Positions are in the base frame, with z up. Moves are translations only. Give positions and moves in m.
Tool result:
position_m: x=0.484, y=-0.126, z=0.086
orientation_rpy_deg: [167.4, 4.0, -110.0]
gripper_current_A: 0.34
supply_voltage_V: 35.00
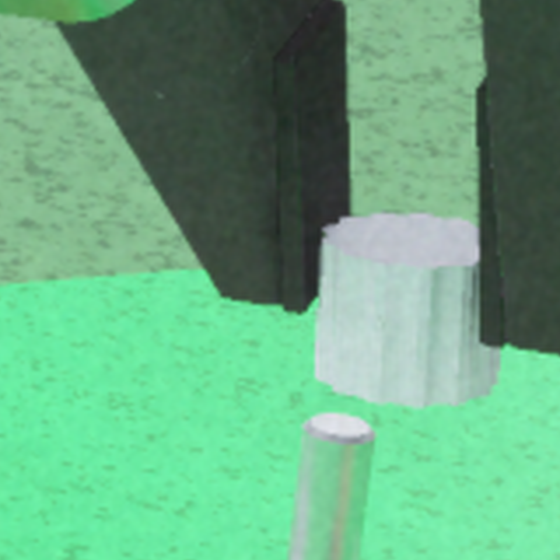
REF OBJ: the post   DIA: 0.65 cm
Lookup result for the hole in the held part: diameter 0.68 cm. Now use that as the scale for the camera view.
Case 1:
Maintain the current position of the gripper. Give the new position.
x=0.484, y=-0.126, z=0.086
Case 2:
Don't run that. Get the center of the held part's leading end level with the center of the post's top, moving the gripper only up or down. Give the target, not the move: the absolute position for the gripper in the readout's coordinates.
x=0.484, y=-0.126, z=0.080
